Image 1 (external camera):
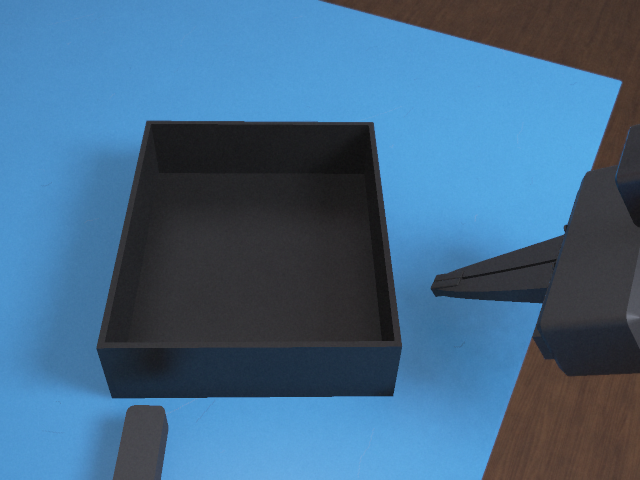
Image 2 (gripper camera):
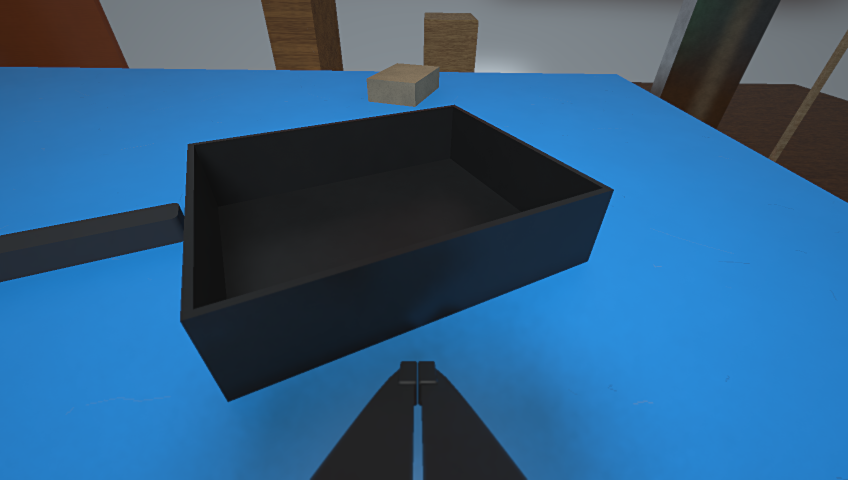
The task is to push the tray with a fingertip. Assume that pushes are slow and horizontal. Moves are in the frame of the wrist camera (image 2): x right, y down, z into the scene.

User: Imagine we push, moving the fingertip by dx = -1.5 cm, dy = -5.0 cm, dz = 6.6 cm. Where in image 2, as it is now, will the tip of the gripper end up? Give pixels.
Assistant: (394, 246)

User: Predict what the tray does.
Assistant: It slides along with almost no turn.
